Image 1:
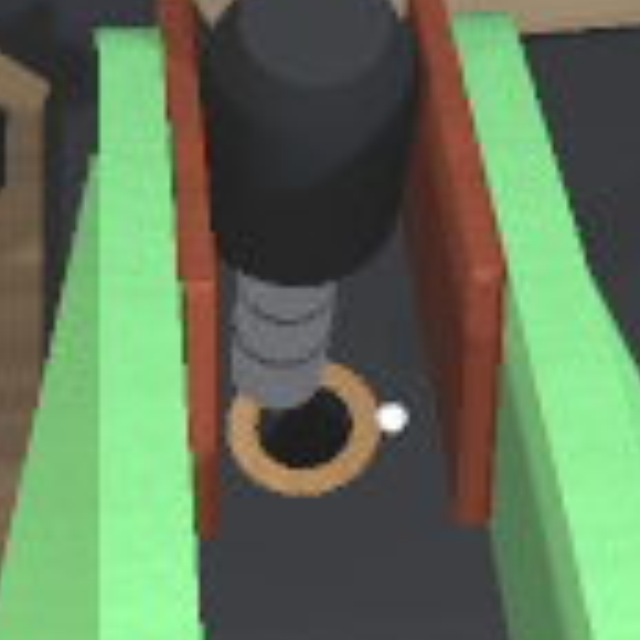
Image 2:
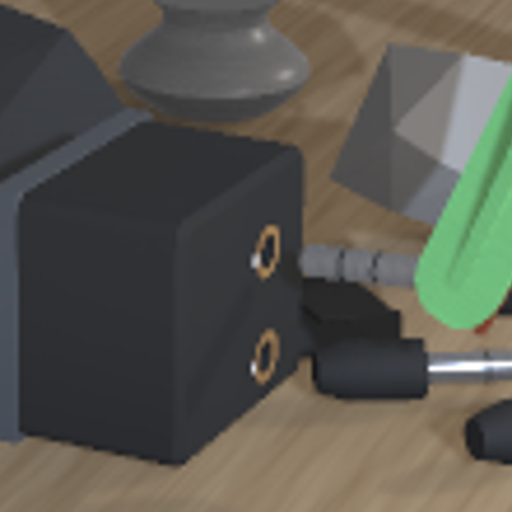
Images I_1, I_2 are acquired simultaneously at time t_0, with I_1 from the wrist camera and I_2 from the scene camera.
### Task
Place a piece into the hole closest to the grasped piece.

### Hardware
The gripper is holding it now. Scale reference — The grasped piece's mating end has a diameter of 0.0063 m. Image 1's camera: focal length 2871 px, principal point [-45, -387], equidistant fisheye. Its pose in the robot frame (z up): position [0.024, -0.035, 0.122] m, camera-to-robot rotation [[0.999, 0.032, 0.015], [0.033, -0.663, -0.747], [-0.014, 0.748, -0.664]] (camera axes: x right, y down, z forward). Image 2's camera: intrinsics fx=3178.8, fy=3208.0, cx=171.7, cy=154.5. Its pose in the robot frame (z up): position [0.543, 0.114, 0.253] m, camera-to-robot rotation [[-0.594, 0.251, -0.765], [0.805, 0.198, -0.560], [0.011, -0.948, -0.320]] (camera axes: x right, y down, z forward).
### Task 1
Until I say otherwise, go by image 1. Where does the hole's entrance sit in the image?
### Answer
[303, 426]
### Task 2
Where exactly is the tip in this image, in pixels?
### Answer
[276, 372]
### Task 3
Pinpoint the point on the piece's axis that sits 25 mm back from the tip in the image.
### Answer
[293, 225]
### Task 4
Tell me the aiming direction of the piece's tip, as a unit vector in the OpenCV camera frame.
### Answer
[0.06, 0.59, 0.80]
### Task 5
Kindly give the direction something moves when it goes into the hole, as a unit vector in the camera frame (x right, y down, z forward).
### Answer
[0.14, 0.66, 0.74]
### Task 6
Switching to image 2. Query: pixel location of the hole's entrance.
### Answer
[267, 251]
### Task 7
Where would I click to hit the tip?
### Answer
[304, 259]
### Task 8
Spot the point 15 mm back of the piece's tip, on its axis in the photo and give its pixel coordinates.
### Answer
[371, 267]
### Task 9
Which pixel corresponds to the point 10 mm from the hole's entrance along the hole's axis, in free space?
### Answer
[313, 260]
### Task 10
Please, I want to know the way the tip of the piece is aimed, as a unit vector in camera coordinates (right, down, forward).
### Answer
[-0.85, -0.09, 0.52]
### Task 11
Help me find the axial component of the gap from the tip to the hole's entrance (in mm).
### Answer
7
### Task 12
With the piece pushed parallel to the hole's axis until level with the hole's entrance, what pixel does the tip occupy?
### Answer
[271, 253]
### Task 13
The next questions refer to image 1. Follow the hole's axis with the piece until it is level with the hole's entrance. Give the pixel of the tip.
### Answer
[281, 417]
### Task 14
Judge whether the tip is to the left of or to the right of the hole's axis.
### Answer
left
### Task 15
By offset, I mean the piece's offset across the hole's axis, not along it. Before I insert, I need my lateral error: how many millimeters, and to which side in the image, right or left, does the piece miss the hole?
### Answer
2 mm, left
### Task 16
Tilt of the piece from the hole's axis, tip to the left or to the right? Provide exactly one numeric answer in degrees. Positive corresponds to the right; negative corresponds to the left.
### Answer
-4.6
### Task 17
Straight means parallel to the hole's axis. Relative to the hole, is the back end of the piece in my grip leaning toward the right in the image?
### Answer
Yes
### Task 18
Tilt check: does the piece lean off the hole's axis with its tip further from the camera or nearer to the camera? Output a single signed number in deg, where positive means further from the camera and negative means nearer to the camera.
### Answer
+5.4
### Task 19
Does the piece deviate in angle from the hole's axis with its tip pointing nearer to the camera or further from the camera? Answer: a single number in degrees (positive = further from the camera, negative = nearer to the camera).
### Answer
+5.4
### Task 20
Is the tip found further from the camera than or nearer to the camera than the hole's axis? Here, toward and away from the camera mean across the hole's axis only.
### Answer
further
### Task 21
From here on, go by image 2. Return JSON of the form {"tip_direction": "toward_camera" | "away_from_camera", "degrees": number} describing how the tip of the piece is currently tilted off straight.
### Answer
{"tip_direction": "away_from_camera", "degrees": 6.5}
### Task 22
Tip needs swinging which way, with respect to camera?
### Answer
Toward the camera.
